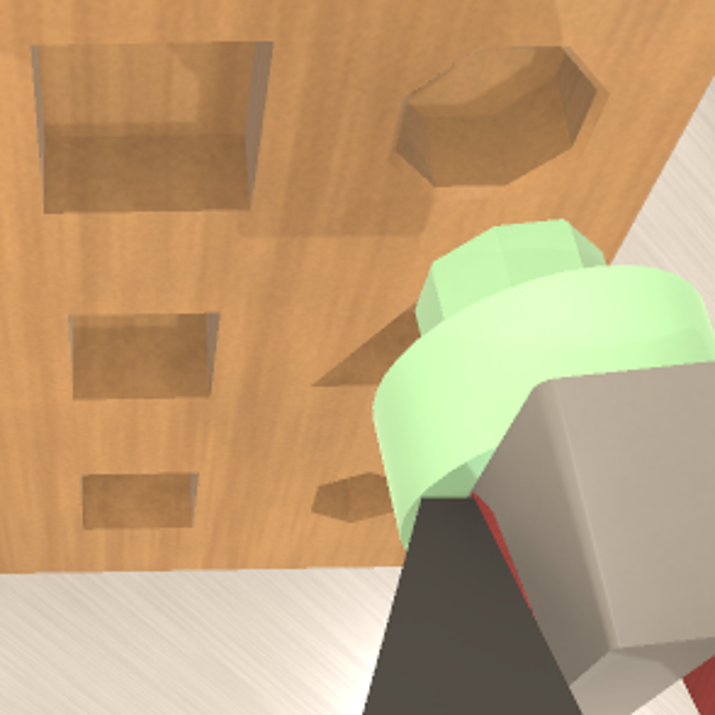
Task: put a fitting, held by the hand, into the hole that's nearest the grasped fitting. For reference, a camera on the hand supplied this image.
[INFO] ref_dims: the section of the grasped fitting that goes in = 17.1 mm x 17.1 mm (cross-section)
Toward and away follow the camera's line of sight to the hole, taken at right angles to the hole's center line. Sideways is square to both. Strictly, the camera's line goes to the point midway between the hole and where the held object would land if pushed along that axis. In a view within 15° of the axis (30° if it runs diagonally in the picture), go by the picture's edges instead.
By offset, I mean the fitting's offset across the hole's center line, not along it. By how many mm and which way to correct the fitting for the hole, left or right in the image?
1.7 mm right

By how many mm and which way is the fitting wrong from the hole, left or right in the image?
1.7 mm left

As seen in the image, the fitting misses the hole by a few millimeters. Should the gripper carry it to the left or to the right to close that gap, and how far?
To the right, 1.7 mm

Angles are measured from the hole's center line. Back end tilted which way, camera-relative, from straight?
Away from the camera.

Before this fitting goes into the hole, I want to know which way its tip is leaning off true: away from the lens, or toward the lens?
Toward the lens

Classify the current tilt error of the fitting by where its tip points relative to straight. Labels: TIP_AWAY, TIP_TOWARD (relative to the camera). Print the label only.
TIP_TOWARD

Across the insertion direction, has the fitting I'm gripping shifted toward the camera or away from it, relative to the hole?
It has shifted toward the camera.

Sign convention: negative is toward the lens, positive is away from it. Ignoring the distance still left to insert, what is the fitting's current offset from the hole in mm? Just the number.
-1.1

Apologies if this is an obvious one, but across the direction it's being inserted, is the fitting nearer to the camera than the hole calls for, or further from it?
nearer

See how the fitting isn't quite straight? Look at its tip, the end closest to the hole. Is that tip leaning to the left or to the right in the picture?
Left

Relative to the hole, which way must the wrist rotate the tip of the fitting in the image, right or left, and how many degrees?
Right, 4 degrees

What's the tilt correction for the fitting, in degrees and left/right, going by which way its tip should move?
4° right
